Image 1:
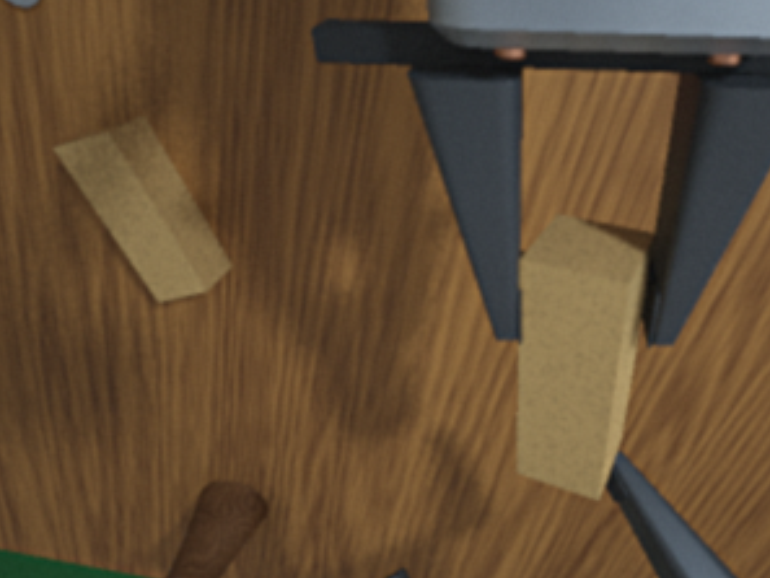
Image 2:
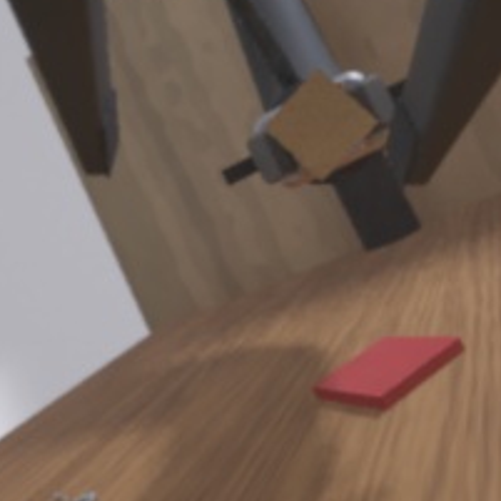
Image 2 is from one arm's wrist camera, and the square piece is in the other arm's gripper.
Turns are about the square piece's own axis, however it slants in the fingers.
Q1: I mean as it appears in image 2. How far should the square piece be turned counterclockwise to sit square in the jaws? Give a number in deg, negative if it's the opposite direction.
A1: -20
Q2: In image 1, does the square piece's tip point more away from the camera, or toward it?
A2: away
